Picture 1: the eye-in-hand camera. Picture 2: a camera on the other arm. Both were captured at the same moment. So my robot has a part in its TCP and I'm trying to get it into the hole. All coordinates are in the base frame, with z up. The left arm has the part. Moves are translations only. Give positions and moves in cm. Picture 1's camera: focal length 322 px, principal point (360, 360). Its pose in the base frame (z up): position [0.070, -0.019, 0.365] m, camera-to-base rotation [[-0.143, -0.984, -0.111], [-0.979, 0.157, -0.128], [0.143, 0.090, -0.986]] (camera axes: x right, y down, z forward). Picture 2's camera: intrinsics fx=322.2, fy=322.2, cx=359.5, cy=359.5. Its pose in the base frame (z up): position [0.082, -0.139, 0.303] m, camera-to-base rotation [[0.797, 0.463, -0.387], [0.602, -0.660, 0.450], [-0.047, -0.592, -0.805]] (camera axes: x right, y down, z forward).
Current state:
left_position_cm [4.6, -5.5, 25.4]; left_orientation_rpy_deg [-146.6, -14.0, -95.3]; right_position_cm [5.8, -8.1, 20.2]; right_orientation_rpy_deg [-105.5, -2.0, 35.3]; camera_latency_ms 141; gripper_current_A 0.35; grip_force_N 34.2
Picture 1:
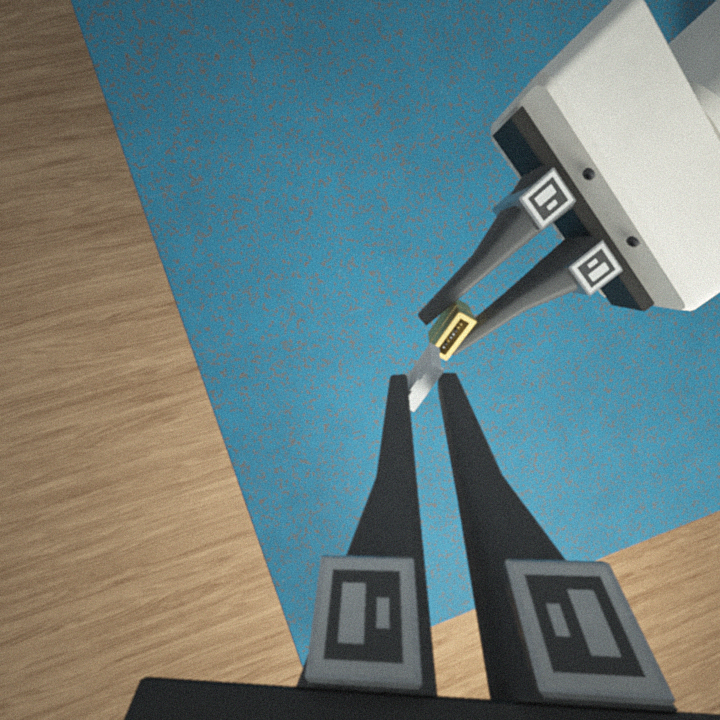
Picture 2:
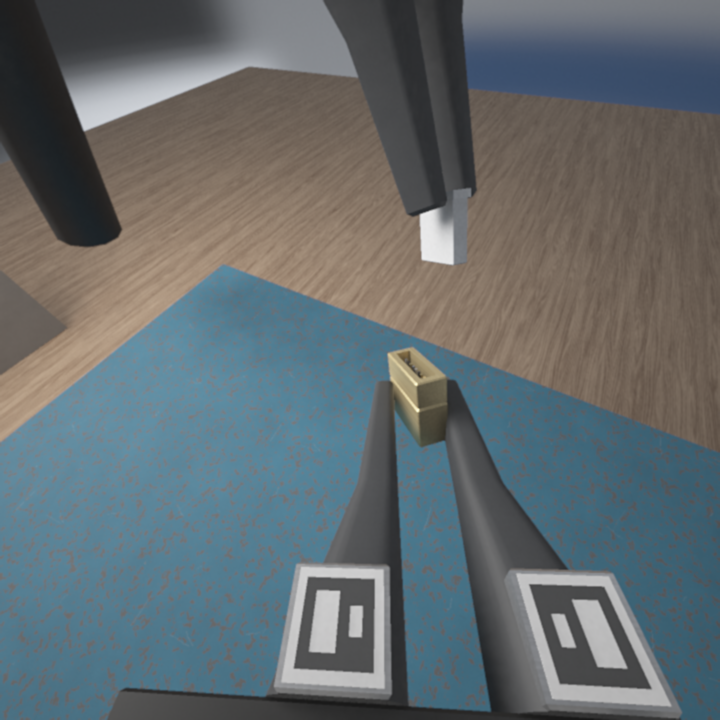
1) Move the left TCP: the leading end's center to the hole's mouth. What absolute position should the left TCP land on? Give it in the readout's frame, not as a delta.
[5.3, -7.8, 23.3]
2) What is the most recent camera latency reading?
141 ms
